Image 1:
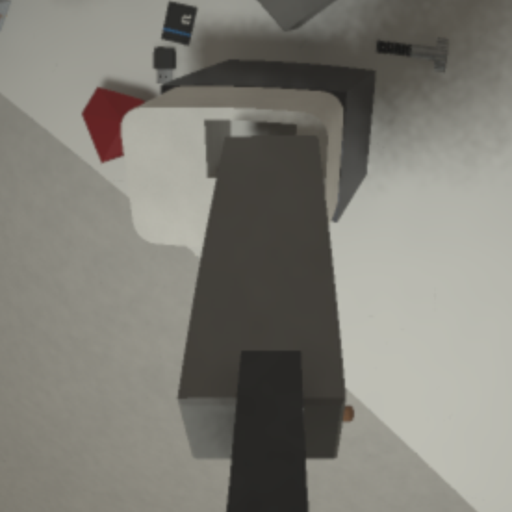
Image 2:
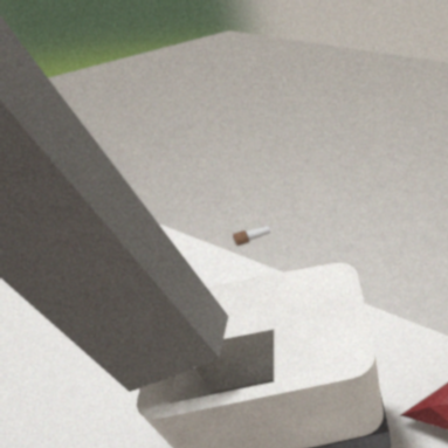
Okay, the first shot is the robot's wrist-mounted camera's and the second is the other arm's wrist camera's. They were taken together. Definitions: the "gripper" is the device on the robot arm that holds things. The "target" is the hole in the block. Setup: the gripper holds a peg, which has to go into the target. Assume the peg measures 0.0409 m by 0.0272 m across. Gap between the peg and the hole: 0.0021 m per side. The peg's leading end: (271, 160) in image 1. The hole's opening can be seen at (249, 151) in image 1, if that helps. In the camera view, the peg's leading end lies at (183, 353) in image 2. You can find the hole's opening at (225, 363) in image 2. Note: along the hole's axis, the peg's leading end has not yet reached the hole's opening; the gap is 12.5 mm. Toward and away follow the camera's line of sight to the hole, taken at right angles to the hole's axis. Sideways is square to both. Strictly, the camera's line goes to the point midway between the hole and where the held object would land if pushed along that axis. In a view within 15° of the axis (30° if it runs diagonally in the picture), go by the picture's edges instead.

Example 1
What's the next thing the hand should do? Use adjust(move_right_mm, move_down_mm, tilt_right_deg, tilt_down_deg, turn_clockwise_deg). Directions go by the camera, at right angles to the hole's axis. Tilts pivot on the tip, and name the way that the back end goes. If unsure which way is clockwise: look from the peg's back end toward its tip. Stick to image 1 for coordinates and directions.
adjust(-14.1, 0.0, -13, -8, 0)
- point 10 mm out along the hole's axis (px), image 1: (243, 157)
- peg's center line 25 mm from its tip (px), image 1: (270, 187)
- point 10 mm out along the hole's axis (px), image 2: (218, 350)
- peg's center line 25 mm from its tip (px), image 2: (146, 313)
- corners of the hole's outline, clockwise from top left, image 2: (181, 346), (274, 328), (274, 382), (169, 403)
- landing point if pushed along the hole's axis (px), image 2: (194, 370)
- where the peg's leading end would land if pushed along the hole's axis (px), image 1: (278, 152)
